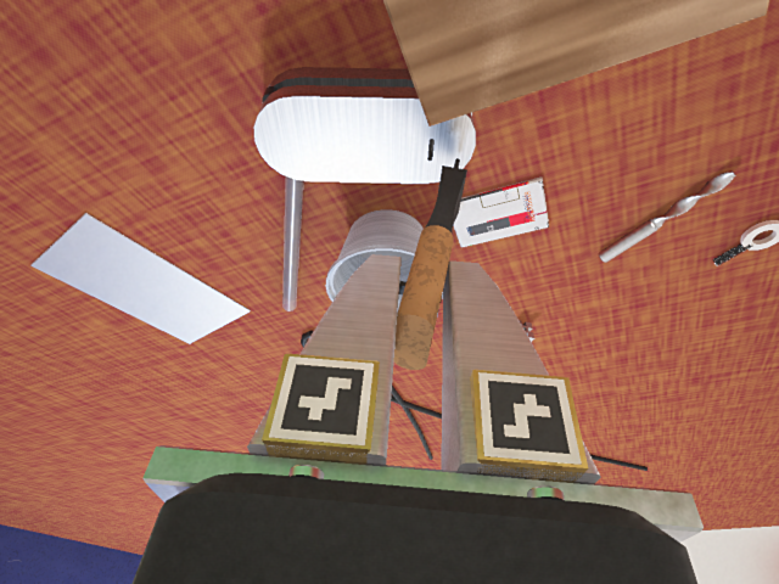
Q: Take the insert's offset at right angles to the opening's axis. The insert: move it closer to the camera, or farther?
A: Closer
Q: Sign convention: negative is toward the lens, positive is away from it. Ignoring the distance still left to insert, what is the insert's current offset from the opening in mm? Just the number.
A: 4.2
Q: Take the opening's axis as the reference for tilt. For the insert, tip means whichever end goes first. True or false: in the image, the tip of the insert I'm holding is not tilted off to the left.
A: True
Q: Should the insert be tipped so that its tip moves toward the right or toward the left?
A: Its tip should move toward the left.
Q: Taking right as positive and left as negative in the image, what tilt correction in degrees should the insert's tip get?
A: -12°
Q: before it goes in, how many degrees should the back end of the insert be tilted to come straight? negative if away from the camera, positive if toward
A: -4°
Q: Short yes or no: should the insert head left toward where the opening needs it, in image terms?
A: Yes
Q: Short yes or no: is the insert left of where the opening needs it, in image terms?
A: No
